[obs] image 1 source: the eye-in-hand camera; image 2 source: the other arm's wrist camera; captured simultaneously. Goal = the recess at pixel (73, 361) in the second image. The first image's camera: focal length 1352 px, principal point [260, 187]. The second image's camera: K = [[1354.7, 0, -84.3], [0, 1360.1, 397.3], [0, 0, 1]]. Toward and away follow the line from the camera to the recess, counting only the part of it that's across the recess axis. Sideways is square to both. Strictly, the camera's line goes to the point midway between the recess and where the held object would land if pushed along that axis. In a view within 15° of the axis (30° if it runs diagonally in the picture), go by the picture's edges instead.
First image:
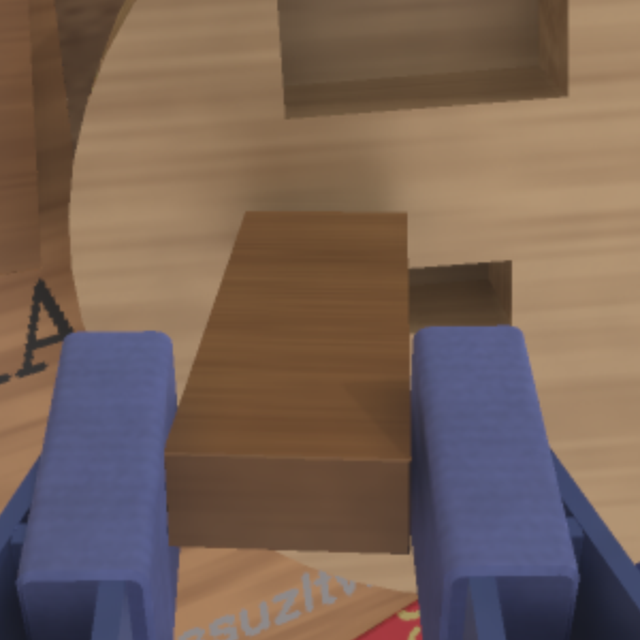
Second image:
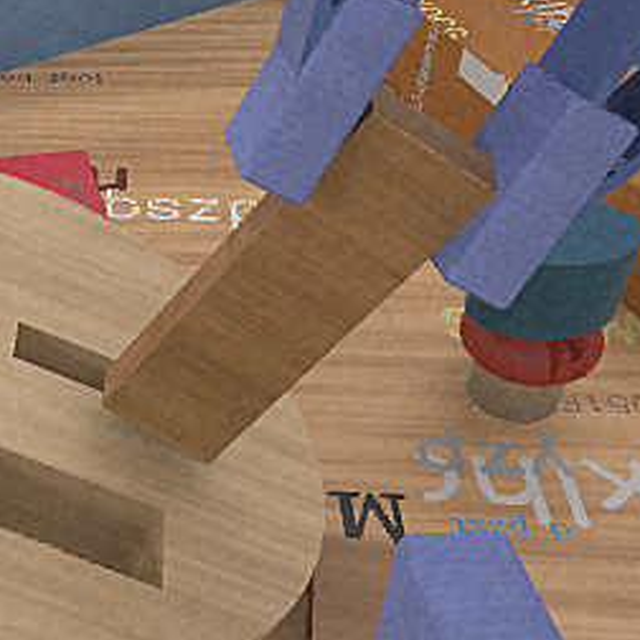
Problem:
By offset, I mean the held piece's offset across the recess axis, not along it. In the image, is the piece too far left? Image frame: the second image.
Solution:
No

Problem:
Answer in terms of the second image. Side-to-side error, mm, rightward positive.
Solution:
16.0 mm

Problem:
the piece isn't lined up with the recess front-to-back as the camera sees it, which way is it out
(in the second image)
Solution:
forward, toward the camera

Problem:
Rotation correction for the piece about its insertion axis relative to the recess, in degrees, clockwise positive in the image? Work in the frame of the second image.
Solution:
-3

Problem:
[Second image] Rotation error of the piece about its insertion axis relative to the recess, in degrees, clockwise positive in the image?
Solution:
+3

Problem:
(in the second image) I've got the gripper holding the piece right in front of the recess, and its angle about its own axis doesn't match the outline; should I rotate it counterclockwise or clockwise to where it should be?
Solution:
Rotate it 3° counterclockwise.

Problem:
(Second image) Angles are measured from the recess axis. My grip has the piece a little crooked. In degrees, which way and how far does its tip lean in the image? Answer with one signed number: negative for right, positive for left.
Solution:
8°

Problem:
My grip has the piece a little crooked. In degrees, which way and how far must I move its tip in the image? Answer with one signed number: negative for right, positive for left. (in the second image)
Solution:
-8°

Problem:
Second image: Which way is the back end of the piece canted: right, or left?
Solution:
It's canted right.
